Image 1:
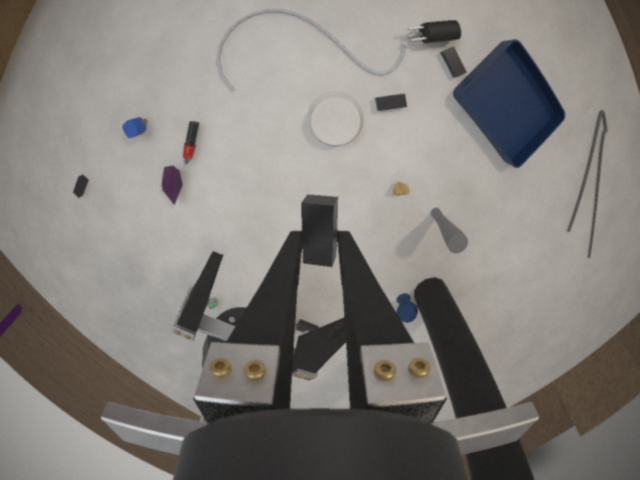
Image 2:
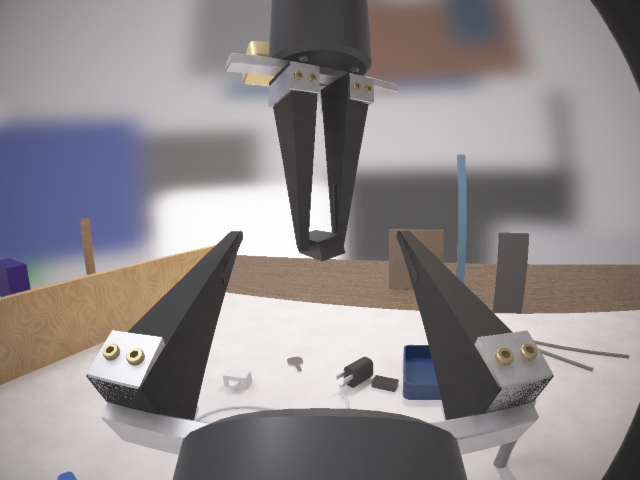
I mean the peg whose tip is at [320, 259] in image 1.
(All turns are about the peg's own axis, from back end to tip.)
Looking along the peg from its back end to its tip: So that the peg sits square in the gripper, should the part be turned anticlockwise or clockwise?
anticlockwise

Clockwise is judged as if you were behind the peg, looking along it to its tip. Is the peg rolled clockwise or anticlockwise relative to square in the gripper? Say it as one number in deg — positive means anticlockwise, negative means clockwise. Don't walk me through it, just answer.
-13
